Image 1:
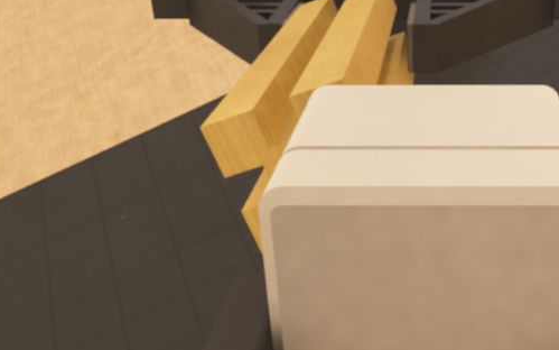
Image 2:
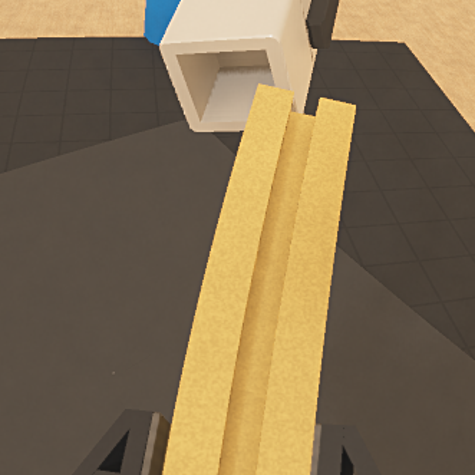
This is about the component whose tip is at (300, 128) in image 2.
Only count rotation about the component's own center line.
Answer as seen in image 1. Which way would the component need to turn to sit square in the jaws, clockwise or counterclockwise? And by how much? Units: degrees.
Clockwise, 18.7 degrees
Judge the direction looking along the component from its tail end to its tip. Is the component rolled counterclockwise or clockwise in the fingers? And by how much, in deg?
Clockwise, 18.7 degrees
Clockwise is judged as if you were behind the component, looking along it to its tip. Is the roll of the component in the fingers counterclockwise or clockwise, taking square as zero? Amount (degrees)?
Clockwise, 18.7 degrees
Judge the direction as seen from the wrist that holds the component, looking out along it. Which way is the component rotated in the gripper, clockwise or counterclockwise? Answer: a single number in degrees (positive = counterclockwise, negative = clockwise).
-18.7
